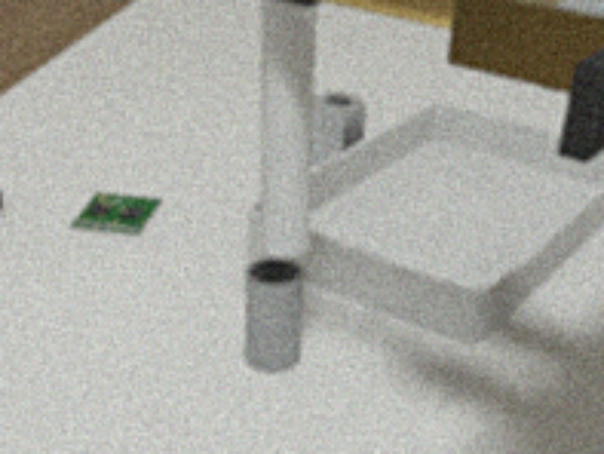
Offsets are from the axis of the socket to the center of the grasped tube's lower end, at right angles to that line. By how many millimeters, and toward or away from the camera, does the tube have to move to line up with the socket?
3.4 mm away from the camera.
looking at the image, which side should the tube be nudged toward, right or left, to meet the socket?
left
